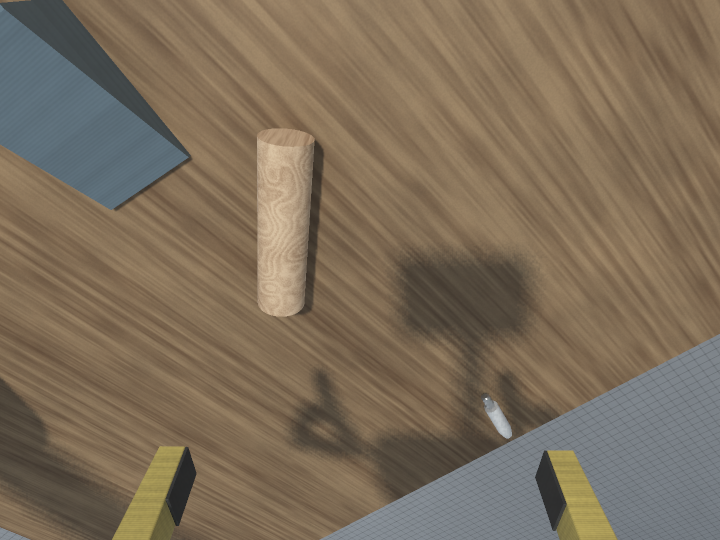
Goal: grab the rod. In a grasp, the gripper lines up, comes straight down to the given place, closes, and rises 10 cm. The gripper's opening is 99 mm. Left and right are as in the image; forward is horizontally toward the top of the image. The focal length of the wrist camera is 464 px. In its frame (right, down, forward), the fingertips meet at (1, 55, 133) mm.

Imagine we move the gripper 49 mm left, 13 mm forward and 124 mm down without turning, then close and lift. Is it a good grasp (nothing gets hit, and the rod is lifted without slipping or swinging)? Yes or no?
Yes

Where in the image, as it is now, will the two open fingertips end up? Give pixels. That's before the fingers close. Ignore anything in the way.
(169, 222) and (368, 223)

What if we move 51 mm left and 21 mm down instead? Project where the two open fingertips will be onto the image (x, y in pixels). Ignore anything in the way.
(58, 401) and (361, 404)

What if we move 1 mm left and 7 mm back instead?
(192, 473) and (529, 477)

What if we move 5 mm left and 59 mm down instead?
(227, 328) and (480, 330)

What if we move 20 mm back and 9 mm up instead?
(196, 530) and (534, 535)

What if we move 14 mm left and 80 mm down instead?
(218, 296) and (447, 297)

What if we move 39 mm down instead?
(227, 364) and (505, 366)

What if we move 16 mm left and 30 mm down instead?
(175, 381) and (465, 383)

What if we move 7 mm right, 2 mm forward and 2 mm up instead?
(214, 462) and (569, 466)
